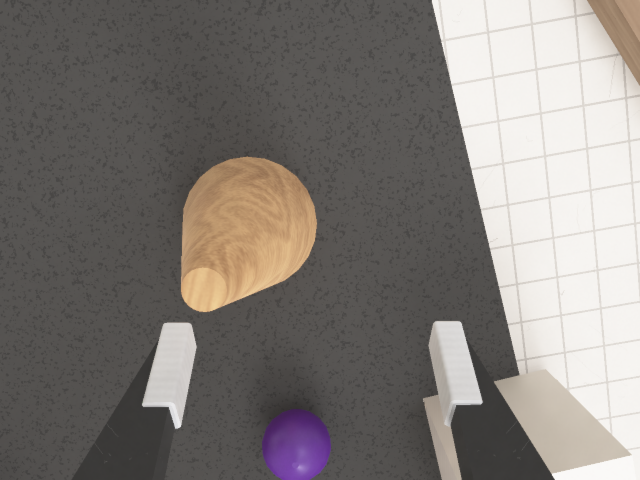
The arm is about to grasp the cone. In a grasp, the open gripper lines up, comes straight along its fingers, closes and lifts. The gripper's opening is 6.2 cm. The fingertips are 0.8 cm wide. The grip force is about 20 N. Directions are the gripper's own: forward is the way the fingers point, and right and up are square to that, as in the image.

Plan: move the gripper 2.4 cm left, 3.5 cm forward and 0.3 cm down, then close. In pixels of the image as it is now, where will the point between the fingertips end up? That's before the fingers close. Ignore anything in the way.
(234, 254)

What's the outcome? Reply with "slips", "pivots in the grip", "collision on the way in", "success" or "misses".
success

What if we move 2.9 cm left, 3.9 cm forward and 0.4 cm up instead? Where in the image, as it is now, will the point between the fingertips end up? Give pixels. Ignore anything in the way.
(219, 228)

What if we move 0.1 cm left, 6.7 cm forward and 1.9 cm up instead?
(309, 138)
